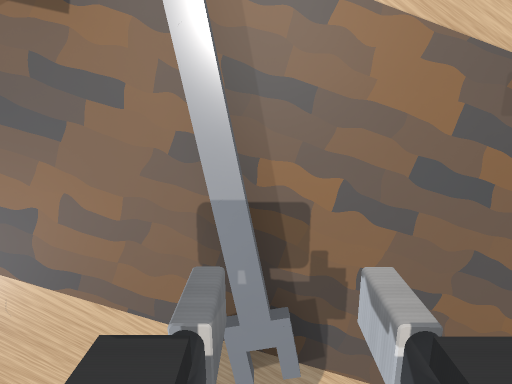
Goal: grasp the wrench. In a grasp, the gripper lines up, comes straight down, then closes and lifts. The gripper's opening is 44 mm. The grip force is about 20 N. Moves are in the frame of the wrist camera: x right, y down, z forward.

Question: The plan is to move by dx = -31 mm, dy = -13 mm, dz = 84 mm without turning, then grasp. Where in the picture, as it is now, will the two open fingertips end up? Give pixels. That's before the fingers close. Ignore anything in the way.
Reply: (187, 227) and (261, 227)

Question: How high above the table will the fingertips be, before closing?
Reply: 14 mm

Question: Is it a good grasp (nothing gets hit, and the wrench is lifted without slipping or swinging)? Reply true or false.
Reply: false

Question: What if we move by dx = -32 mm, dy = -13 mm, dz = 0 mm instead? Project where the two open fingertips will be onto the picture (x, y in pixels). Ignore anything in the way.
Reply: (128, 256) and (260, 256)

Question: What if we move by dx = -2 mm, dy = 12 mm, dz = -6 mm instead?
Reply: (216, 341) and (358, 342)
